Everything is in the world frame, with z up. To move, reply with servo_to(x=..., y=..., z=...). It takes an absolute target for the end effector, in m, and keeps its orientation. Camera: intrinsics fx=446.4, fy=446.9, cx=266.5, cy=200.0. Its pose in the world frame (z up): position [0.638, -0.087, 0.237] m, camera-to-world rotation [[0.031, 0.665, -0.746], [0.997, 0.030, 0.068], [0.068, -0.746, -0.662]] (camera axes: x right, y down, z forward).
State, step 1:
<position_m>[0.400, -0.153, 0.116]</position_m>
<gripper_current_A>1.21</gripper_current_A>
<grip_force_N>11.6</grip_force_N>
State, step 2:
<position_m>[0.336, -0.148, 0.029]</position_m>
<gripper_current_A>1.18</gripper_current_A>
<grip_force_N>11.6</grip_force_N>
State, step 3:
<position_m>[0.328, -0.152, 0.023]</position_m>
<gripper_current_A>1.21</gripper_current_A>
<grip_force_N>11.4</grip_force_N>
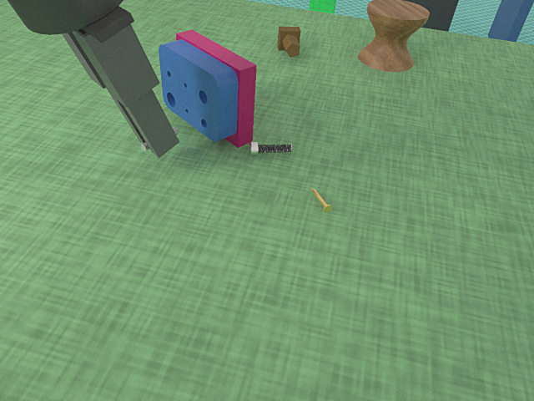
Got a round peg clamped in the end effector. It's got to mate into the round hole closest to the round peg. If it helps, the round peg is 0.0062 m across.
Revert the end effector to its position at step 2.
servo_to(x=0.336, y=-0.148, z=0.029)

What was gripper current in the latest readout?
1.21 A
